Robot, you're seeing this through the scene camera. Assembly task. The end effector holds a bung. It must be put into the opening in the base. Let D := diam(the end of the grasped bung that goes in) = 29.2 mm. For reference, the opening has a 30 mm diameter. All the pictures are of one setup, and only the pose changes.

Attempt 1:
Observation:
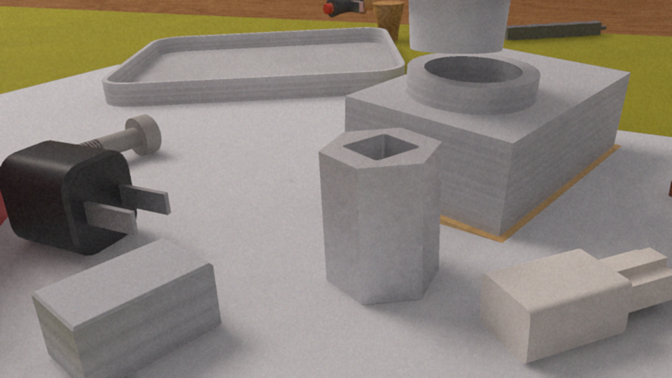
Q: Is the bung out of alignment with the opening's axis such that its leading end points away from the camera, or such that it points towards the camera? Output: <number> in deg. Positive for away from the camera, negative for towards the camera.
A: -7
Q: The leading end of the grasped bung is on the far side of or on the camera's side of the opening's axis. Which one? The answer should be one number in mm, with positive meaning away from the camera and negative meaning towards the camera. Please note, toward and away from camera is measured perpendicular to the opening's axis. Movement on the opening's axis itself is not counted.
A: -4
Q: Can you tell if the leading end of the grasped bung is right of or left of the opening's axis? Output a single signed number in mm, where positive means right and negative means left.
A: -6
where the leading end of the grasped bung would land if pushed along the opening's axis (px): (453, 71)

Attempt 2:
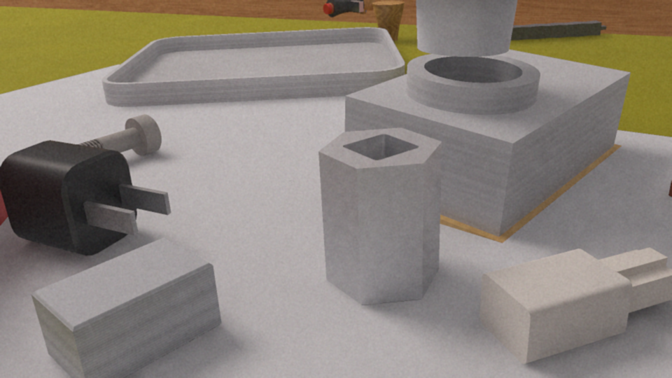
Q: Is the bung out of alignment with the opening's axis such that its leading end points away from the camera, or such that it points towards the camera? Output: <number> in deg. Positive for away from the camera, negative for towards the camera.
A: -3
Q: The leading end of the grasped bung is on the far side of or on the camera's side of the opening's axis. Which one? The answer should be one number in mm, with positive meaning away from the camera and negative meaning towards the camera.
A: -1
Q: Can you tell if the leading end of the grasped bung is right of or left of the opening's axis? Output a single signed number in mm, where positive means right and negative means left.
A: -4
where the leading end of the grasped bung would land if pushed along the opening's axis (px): (460, 68)

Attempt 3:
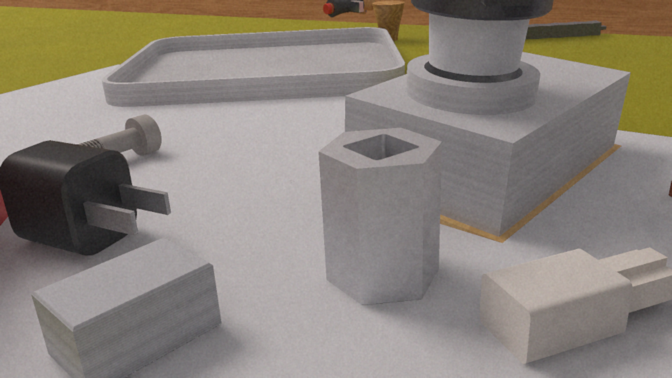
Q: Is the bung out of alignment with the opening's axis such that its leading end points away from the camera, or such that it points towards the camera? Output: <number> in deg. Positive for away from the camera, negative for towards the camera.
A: 0
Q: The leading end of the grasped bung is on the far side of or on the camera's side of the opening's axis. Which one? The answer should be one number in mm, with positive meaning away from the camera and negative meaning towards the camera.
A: 0
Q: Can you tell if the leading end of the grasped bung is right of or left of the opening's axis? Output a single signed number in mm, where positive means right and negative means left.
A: 0
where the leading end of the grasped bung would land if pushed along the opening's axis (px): (472, 68)

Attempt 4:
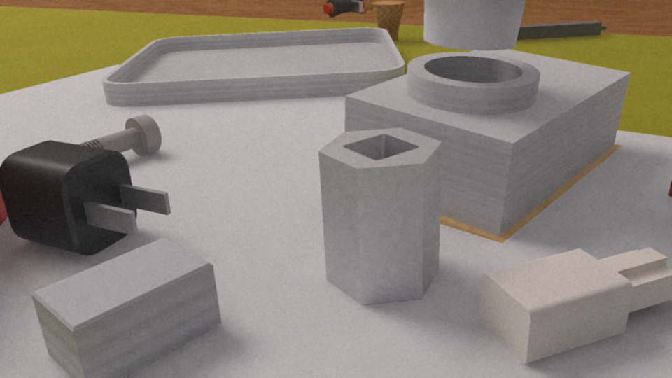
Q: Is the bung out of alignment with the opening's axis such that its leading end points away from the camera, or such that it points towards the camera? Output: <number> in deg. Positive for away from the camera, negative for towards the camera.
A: -3
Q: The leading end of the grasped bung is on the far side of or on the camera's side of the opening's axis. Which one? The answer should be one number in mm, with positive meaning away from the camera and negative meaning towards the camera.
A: -1
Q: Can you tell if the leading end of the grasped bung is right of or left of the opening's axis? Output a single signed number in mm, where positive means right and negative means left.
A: -2
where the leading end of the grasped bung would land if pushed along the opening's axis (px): (466, 68)

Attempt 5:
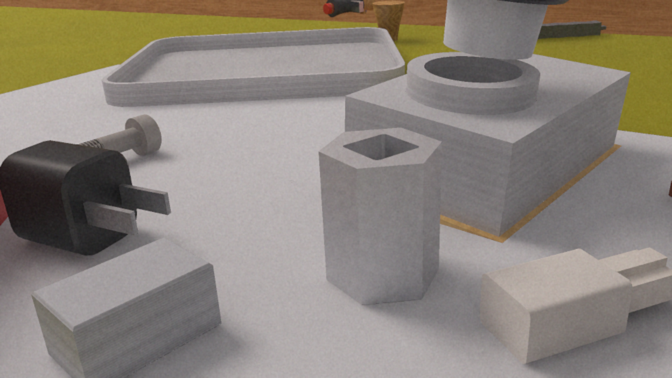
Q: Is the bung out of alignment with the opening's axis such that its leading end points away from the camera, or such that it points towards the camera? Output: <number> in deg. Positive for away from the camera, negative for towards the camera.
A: -3
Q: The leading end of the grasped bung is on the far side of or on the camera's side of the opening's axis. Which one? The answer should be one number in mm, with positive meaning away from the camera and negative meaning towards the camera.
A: 5
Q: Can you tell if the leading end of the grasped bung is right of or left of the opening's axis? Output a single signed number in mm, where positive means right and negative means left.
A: 4
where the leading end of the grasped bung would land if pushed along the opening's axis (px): (485, 65)

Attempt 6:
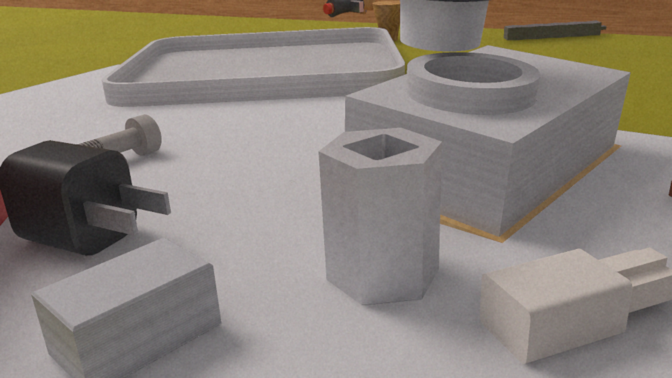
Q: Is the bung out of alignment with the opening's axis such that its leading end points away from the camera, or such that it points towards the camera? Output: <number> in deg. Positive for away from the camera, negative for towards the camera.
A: 0
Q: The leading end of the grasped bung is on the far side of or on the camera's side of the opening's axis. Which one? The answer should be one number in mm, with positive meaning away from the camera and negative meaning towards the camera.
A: 25
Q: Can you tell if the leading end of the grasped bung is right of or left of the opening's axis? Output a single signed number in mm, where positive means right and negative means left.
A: -11
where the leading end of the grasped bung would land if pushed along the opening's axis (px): (439, 47)

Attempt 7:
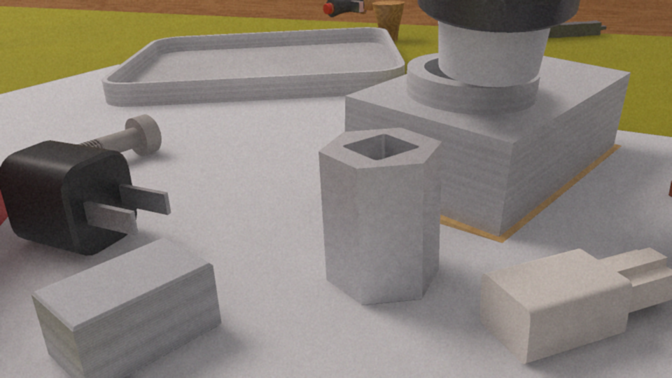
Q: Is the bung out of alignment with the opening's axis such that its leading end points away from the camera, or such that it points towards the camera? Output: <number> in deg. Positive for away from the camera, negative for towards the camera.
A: 8
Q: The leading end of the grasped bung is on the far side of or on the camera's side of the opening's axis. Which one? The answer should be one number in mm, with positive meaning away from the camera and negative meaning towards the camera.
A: -19
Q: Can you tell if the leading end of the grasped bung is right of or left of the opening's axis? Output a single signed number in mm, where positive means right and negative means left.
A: 4
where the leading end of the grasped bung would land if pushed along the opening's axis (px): (485, 87)

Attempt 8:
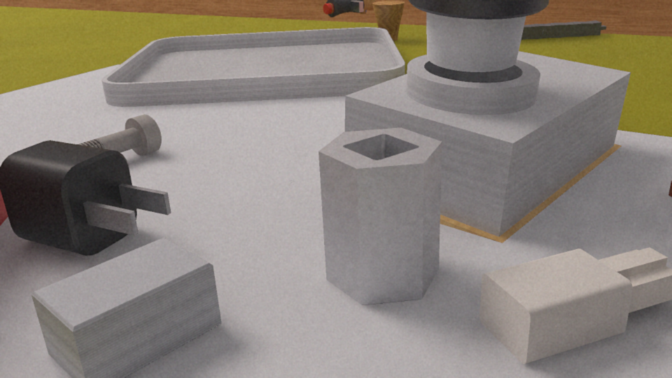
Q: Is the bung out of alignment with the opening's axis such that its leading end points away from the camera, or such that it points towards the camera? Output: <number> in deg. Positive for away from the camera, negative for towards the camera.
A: 3
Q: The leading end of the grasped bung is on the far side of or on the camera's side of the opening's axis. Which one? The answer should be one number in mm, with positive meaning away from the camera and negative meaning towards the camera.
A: 2
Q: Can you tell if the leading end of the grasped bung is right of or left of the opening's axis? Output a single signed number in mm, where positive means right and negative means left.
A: -1
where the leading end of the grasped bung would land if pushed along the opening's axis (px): (470, 66)
